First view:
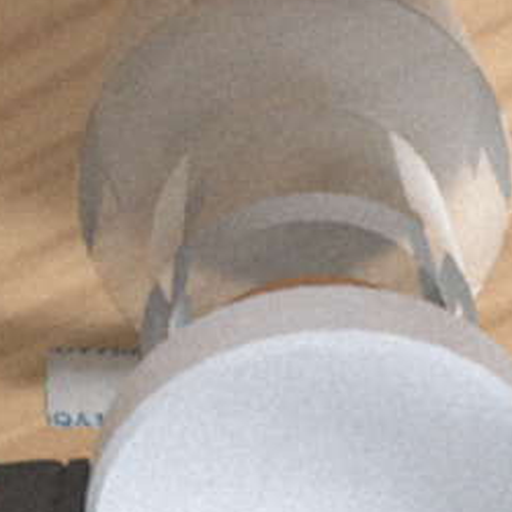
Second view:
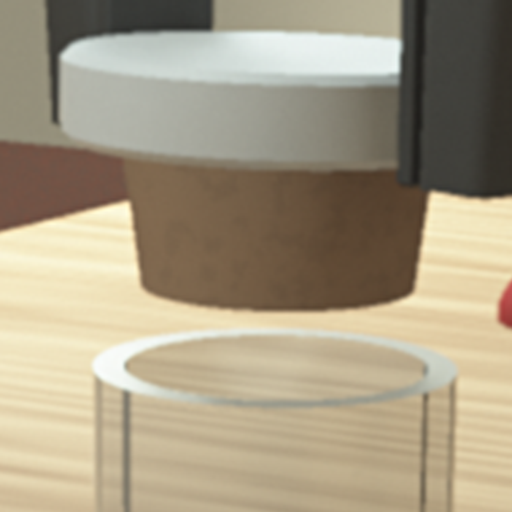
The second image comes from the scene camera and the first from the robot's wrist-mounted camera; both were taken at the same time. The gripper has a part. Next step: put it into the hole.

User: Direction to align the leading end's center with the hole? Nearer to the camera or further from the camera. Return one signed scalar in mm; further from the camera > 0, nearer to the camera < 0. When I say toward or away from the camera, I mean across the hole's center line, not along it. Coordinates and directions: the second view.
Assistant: 0.0
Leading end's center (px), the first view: (313, 391)
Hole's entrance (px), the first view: (309, 348)
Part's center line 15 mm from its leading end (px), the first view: (321, 477)
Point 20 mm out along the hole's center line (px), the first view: (319, 454)
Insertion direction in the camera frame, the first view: [-0.03, -0.61, 0.79]
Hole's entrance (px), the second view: (277, 365)
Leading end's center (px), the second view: (278, 285)
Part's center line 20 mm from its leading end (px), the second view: (281, 97)
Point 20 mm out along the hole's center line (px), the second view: (279, 180)
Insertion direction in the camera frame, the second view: [-0.04, 0.97, 0.22]
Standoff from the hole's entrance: 8.7 mm
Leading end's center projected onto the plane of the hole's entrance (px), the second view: (277, 365)
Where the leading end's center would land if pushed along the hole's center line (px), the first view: (309, 349)
